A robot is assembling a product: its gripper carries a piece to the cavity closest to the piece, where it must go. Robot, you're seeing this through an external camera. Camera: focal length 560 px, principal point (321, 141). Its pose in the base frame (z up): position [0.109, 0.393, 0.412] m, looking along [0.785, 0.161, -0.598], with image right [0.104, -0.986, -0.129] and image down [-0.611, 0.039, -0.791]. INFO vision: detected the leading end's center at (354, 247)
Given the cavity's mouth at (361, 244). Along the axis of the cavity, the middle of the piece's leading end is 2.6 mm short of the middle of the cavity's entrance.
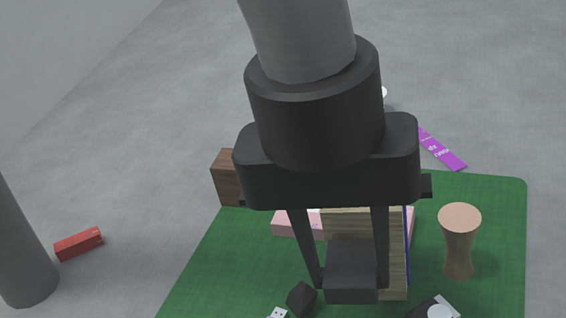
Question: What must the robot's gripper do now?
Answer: Move the piece 6.0 mm right. Then guide it straight in.
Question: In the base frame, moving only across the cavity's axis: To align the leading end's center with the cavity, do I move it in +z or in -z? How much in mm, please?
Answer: -z, 0.2 mm
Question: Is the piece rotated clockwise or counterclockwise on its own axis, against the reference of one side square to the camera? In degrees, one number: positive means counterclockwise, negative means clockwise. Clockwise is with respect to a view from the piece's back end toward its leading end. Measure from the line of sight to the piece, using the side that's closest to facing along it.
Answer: 10
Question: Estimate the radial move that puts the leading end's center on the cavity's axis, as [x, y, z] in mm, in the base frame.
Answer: [0.0, -6.1, -0.2]
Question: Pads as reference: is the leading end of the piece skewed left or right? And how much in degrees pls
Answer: 0°
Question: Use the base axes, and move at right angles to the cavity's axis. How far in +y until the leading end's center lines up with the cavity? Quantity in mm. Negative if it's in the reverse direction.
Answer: -6.1
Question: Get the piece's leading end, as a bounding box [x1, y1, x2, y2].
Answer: [329, 238, 378, 255]
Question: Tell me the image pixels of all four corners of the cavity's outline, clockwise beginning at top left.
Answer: (334, 234), (387, 234), (388, 254), (337, 254)
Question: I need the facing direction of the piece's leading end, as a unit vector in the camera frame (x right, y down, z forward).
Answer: [0.10, -0.61, 0.78]
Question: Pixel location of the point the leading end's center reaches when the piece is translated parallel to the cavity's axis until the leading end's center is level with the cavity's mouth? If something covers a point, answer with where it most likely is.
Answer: (354, 244)
